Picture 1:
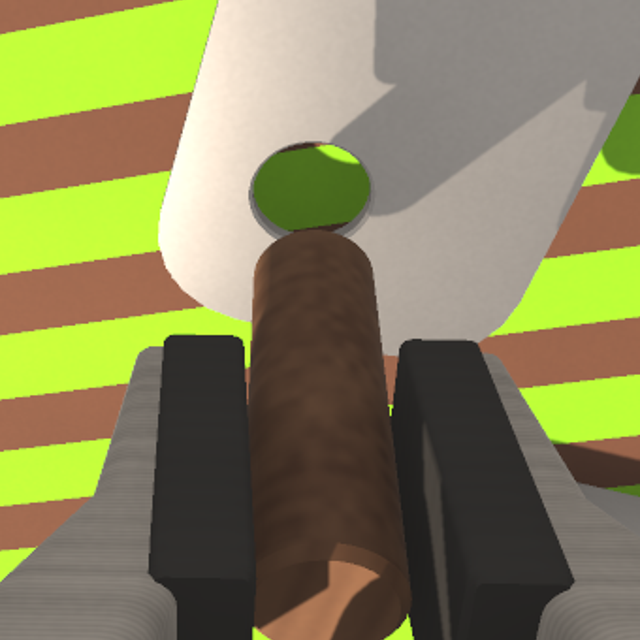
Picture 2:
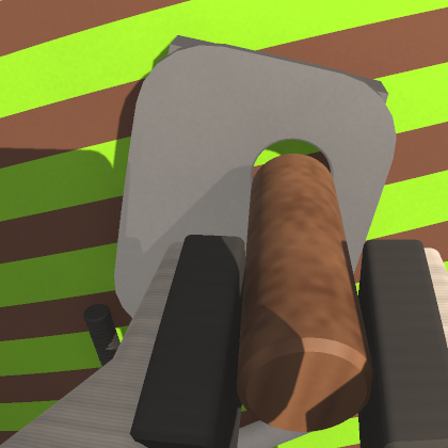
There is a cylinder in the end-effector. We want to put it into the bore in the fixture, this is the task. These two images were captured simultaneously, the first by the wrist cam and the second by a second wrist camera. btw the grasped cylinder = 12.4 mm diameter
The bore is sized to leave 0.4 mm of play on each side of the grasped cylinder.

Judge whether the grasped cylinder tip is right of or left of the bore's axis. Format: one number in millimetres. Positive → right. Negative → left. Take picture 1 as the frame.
-0.2
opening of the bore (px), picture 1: [311, 196]
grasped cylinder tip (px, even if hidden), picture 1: [313, 274]
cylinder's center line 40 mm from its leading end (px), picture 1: [324, 598]
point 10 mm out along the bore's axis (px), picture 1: [313, 247]
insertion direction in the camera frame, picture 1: [0.06, -0.53, 0.84]
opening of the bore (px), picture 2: [291, 177]
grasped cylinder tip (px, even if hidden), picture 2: [292, 189]
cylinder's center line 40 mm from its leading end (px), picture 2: [306, 386]
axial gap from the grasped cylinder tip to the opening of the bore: 10.7 mm
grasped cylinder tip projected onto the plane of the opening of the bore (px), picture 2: [290, 160]
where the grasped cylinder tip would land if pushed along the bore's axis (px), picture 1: [311, 219]
